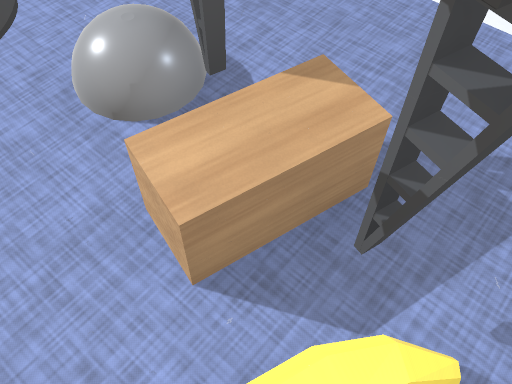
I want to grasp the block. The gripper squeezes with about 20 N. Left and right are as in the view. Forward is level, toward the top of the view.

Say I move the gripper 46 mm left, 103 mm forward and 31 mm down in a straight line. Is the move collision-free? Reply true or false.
false
